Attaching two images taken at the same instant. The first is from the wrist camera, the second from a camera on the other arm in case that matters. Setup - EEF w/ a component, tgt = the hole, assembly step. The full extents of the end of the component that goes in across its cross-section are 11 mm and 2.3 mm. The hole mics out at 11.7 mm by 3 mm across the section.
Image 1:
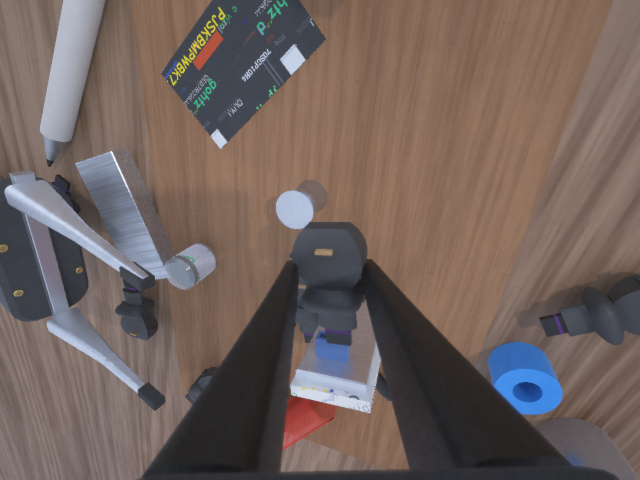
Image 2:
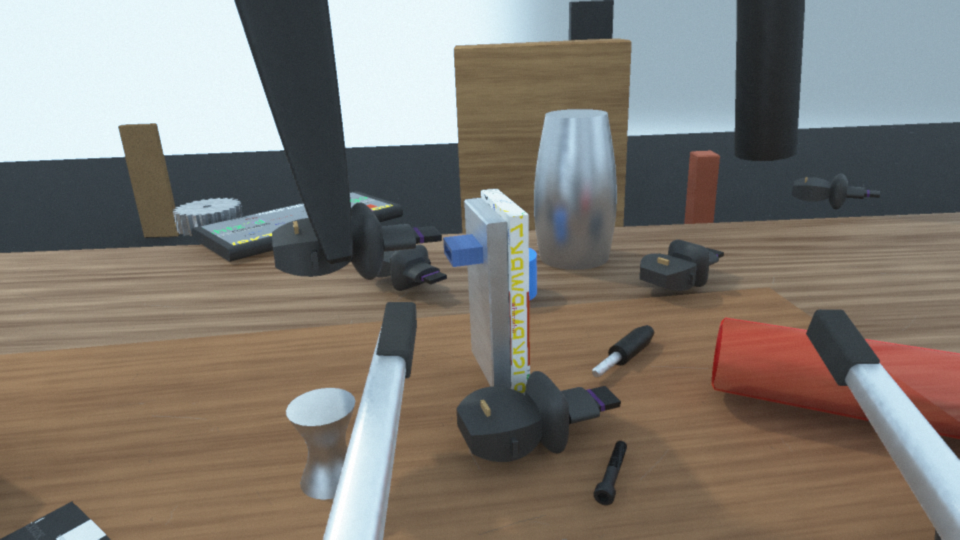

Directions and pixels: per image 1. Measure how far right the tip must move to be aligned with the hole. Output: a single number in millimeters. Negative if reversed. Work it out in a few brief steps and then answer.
Tip at (339, 342), hole at (332, 337)
Gap along the axis ≈ 2.2 mm
Pushed straight in, it lands at (339, 346)
Its miss has a component of 6.7 px right
Scale that way ≈ 2.24 px/mm
Offset = 6.7 / 2.24 = 3.0 mm
Answer: -3.0

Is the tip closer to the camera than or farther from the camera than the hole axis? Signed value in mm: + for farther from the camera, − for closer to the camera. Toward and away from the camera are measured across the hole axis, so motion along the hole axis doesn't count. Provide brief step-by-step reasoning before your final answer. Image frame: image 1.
Image 1: tip at (339, 342), hole at (332, 337)
Image 2: tip at (437, 233), hole at (447, 251)
Let g be the gap along the axis, d the offset away from image 1's camera, and s the offset to the right in image 1
s ≈ 3.0 mm
In image 1 it looks -2.5 mm out along the axis: 0.78 g + 0.63 d - 0.01 s = -2.5
In image 2 it looks -6.8 mm across the axis (down is positive): 1.0 d - 0.07 s = -6.8
Solving: g = 2.2 mm, d = -6.6 mm
Answer: -6.6

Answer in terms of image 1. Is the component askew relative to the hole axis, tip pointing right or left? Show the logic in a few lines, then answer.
Tip at (339, 342)
50 mm back along its center line: (328, 237)
If it were straight, that would be at (336, 235)
The difference has a component of 8.4 px left
At about 2.68 px/mm, that's 8.4 / 2.68 = 3.1 mm
Its tail end leans asin(3.1 / 50) = 4° that way, so its tip points right
Answer: right

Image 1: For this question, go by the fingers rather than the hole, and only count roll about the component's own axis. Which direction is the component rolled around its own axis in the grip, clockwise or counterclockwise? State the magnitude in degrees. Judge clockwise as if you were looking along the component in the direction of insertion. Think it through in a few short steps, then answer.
Across its tip, its midline runs from (327, 341) to (351, 344)
Square in the fingers, that would run from (327, 344) to (351, 341)
So it's rolled about 18° clockwise
Answer: clockwise, 18°

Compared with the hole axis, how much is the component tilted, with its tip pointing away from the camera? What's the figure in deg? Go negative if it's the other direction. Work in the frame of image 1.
1

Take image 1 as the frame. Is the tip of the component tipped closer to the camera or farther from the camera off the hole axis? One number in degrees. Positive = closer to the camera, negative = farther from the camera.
-1

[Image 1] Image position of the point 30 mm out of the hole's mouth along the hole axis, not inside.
(330, 279)

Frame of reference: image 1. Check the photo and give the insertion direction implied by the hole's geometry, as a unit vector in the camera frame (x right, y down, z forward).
[0.04, 0.92, 0.38]

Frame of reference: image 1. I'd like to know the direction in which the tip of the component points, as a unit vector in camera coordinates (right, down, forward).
[0.11, 0.91, 0.40]

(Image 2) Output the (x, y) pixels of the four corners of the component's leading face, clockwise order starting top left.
(434, 226), (441, 234), (441, 240), (434, 232)

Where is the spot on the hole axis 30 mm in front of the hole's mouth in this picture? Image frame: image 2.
(360, 262)

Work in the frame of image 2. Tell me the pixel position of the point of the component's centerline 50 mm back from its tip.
(289, 248)

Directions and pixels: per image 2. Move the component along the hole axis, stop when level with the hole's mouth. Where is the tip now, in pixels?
(444, 232)
